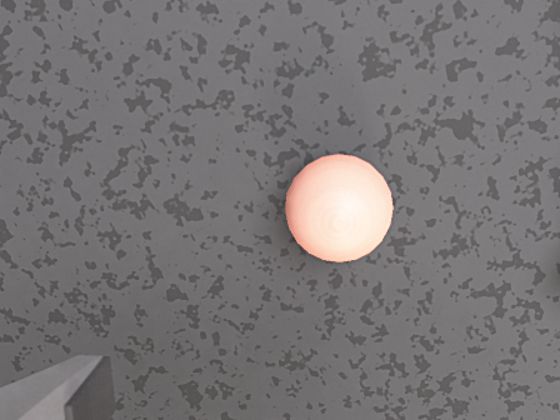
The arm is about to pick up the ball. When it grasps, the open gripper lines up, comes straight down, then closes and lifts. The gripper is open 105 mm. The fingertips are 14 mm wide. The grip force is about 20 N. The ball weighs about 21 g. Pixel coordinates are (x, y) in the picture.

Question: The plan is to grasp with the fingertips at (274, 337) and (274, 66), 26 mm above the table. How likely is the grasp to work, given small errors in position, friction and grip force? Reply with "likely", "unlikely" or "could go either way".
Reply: unlikely
